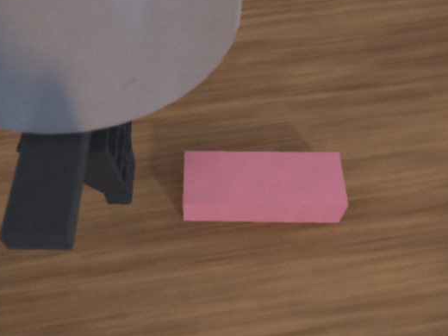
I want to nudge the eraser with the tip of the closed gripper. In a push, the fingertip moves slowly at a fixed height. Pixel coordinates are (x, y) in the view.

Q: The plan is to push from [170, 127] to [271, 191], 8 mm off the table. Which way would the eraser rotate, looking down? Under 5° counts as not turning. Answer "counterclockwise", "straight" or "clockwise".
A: counterclockwise
